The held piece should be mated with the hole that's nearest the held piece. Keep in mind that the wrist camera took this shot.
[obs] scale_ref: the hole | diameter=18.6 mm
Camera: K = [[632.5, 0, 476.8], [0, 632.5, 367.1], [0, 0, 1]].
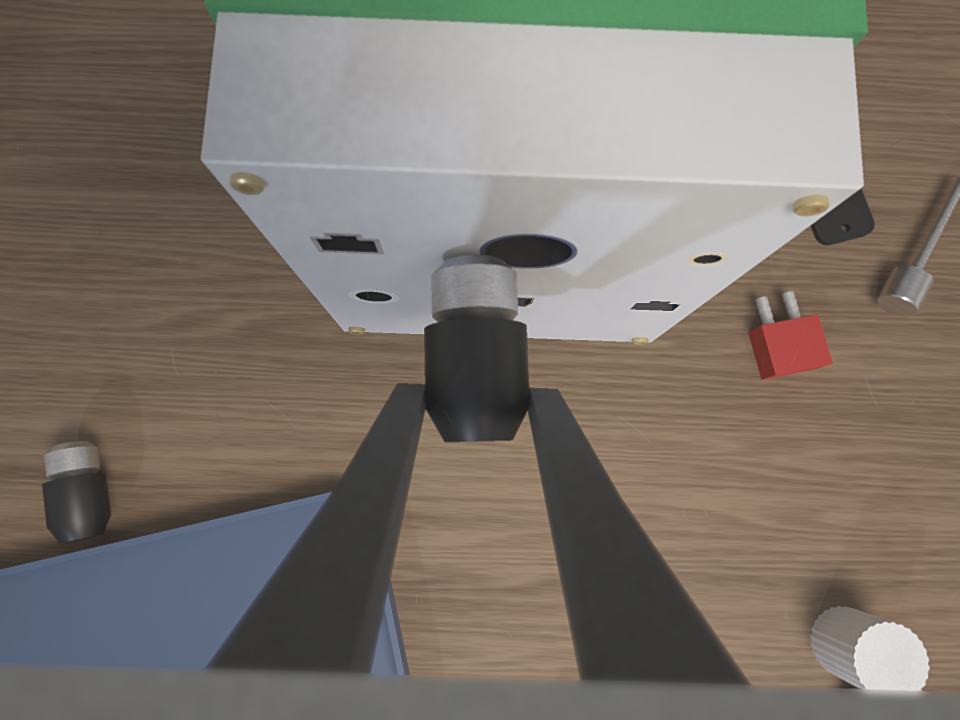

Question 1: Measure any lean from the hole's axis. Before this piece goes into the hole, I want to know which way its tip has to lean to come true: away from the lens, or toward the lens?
Away from the lens

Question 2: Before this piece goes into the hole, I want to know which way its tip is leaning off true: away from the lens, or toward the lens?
Toward the lens

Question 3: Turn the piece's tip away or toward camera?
away

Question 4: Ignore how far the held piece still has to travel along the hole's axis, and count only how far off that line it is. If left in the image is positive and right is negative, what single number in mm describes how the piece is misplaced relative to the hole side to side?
+11.5 mm

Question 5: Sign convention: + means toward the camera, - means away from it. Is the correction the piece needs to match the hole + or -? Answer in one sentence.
The correction is +.

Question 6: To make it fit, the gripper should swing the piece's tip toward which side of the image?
Right

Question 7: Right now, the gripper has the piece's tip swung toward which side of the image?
Left

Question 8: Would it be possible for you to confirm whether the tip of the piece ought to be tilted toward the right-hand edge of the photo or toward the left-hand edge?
It ought to be tilted toward the right-hand edge.
